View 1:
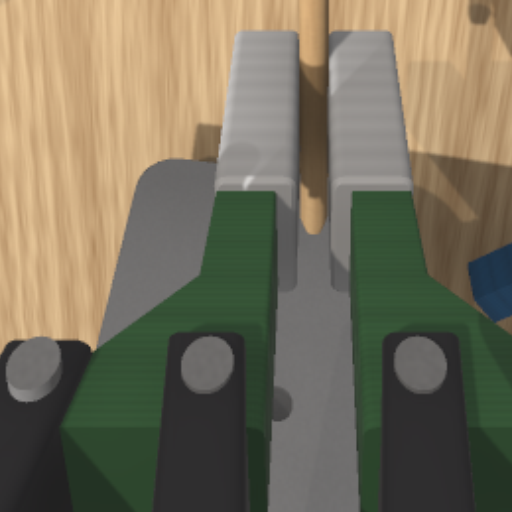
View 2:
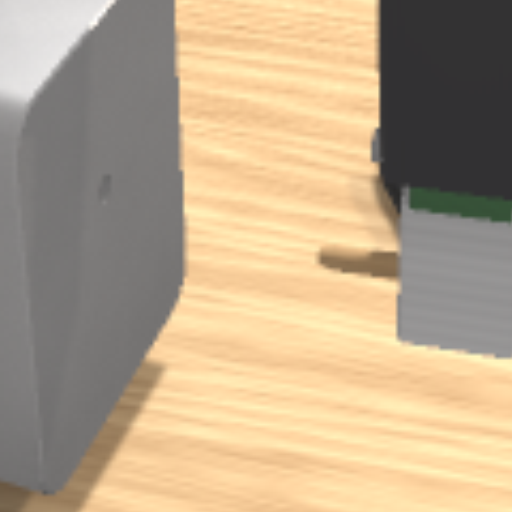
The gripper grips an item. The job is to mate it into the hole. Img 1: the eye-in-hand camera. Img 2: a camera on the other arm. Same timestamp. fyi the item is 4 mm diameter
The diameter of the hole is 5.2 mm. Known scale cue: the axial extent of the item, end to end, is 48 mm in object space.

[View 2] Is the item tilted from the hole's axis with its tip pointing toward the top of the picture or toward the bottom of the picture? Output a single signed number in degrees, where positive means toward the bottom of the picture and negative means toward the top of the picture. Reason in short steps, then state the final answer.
Tip at (319, 255)
10 mm back along its center line: (382, 264)
If it were straight, that would be at (380, 270)
The difference has a component of 6.8 px toward the top of the picture
At about 6.62 px/mm, that's 6.8 / 6.62 = 1.0 mm
Its back end leans asin(1.0 / 10) = 6° that way, so its tip points toward the bottom of the picture
Final answer: +6
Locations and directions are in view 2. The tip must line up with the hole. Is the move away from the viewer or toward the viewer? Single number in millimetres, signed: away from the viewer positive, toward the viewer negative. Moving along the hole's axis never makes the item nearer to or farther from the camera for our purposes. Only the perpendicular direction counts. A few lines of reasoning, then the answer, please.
View 2: tip at (319, 255), hole at (104, 189)
View 1: tip at (313, 227), hole at (276, 403)
Let g be the gap along the axis, d the offset away from view 2's camera, and s the offset downward in view 2
s ≈ 1.6 mm
In view 2 it looks 35.0 mm out along the axis: 0.93 g + 0.36 d = 35.0
In view 1 it looks -0.6 mm across the axis (right is positive): -0.86 d + 0.51 s = -0.6
Solving: g = 37.0 mm, d = 1.6 mm
Final answer: -1.6
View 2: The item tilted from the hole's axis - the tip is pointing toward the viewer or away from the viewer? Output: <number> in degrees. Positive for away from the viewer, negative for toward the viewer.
-8
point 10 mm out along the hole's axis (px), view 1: (286, 362)
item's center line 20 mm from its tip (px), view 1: (313, 121)
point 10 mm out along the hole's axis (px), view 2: (160, 204)
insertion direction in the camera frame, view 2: [-0.91, -0.15, 0.38]
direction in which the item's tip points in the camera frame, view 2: [-0.97, -0.08, 0.23]
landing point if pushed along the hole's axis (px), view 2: (105, 200)
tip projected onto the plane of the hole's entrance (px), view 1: (276, 388)
